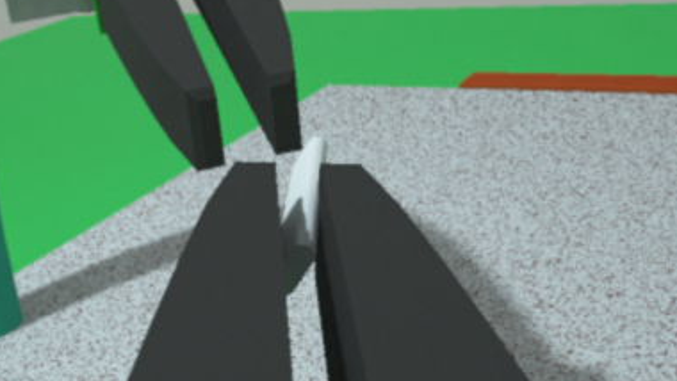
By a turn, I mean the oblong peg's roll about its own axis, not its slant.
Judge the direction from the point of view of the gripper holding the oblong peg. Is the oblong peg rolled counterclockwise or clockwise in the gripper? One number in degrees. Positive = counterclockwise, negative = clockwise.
-28
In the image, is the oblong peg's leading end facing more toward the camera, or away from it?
away
